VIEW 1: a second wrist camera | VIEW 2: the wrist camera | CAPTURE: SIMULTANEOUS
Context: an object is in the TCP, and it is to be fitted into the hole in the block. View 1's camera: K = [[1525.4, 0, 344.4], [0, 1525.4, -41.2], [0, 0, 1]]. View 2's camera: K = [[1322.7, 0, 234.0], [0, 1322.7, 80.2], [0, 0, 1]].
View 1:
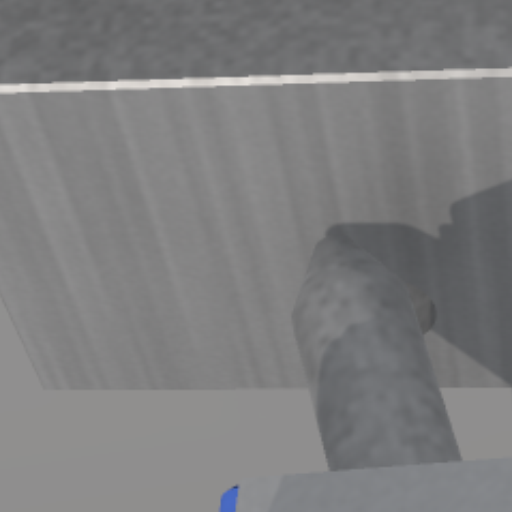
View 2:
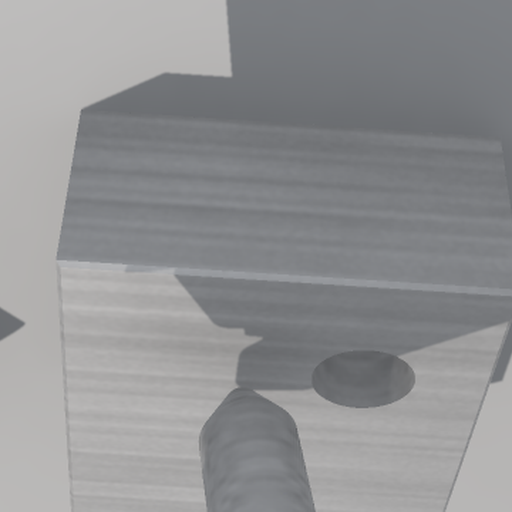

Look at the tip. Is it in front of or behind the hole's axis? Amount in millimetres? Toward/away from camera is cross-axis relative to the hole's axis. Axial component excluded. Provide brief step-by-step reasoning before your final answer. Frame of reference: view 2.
View 2: tip at (241, 398), hole at (363, 379)
View 1: tip at (332, 244), hole at (377, 312)
Let g be the gap along the axis, d the offset away from view 2's camera, and s the offset to the right in view 2
s ≈ -12.0 mm
In view 2 it looks 1.6 mm out along the axis: 0.84 g + 0.54 d + 0.03 s = 1.6
In view 1 it looks -3.9 mm across the axis (right is positive): -0.97 d + 0.23 s = -3.9
Solving: g = 1.6 mm, d = 1.2 mm
Answer: 1.2 mm behind

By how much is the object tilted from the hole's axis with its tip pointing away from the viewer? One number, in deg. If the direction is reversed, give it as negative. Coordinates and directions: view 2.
17

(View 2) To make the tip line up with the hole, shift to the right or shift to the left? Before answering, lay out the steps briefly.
Tip at (241, 398), hole at (363, 379)
Gap along the axis ≈ 1.6 mm
Pushed straight in, it lands at (241, 385)
Its miss has a component of 121.3 px to the left
Scale that way ≈ 10.13 px/mm
Offset = 121.3 / 10.13 = 12.0 mm
Answer: Right
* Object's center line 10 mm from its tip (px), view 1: (364, 355)
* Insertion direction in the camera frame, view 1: [0.07, -0.68, 0.73]
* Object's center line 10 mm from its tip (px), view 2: (254, 471)
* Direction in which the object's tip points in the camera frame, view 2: [-0.11, -0.46, 0.88]
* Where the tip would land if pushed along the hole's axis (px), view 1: (333, 228)

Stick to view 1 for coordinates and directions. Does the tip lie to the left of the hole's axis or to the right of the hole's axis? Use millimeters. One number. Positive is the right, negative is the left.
-4.2

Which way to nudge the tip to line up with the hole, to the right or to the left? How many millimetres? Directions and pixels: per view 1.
4.2 mm right
